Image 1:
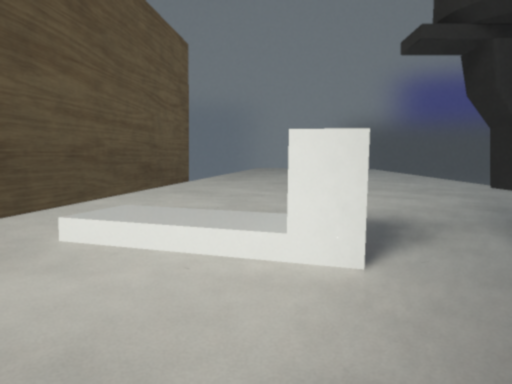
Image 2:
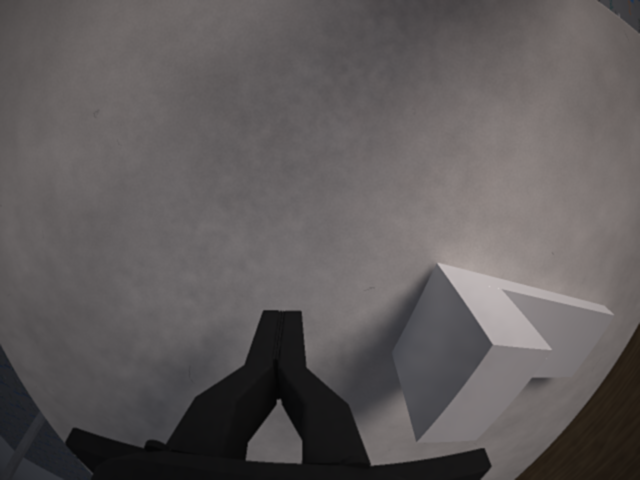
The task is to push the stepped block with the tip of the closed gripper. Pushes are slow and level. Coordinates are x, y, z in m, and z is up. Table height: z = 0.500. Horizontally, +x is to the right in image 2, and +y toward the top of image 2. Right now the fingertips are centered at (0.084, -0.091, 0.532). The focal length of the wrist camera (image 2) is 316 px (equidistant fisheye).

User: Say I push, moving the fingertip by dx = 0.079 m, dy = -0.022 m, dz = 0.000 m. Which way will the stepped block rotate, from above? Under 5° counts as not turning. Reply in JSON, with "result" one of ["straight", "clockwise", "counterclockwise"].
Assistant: {"result": "straight"}
